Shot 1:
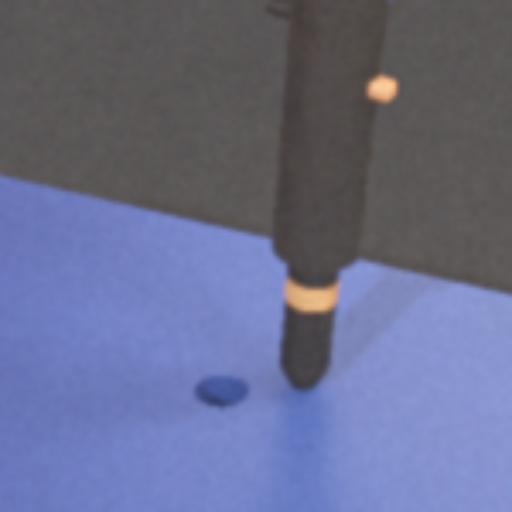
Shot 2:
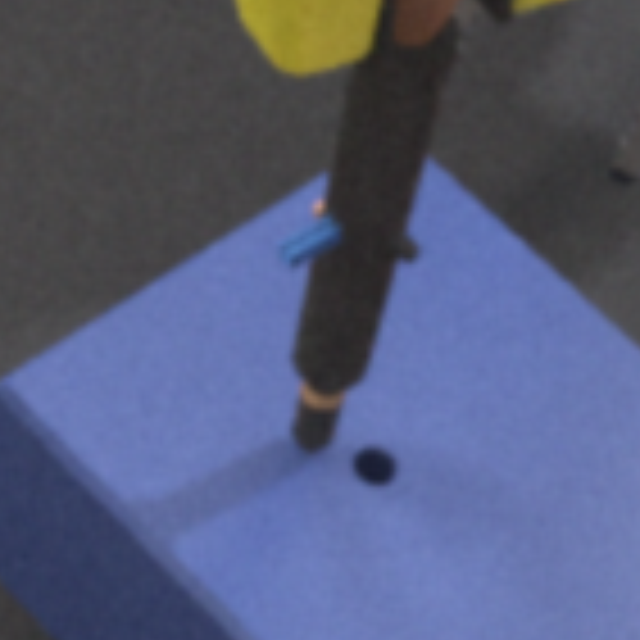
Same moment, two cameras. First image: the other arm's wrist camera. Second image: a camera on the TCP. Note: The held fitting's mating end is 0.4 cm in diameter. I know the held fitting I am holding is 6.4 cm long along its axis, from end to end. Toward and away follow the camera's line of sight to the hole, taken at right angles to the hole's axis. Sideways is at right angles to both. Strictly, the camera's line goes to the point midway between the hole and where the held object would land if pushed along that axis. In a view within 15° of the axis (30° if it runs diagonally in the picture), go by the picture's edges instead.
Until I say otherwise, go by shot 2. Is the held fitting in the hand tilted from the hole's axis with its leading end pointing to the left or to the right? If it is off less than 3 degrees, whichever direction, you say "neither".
Right
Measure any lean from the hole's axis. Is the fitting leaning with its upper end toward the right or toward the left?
Its upper end is leaning toward the left.
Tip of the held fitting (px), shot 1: (302, 381)
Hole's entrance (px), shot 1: (221, 390)
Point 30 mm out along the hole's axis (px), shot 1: (211, 29)
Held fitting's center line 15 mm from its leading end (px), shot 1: (319, 212)
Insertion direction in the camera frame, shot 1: [-0.02, 0.70, 0.71]
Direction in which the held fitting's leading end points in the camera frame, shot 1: [-0.09, 0.71, 0.70]
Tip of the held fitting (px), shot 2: (310, 442)
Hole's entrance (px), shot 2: (375, 466)
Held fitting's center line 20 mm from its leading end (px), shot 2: (345, 297)
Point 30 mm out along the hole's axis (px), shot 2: (477, 245)
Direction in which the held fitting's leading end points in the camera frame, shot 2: [-0.10, 0.43, 0.90]
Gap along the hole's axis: 0.2 mm
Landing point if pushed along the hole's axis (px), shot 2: (309, 443)
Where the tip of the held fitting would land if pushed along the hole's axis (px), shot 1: (302, 384)
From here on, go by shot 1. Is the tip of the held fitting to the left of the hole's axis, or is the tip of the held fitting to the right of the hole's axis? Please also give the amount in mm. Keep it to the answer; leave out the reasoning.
Right, 6.3 mm
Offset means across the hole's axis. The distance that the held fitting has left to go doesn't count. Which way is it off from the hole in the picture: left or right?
Right
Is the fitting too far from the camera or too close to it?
Too far from the camera, by 0.7 mm.
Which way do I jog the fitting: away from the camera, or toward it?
toward
